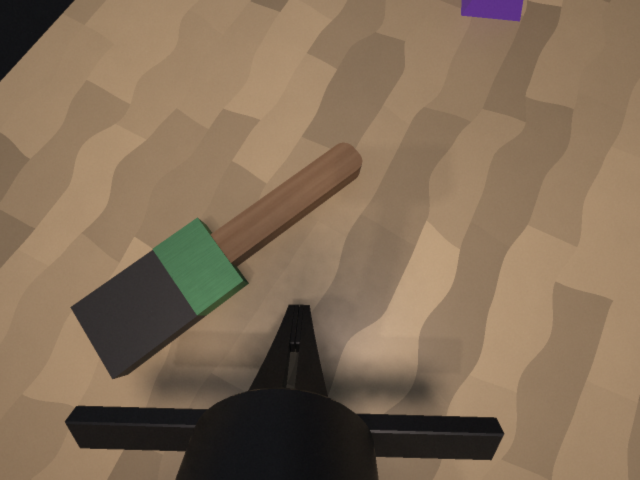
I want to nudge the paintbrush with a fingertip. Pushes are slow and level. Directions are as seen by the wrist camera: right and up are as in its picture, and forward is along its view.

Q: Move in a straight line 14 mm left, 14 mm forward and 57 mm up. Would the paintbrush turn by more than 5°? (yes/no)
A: yes
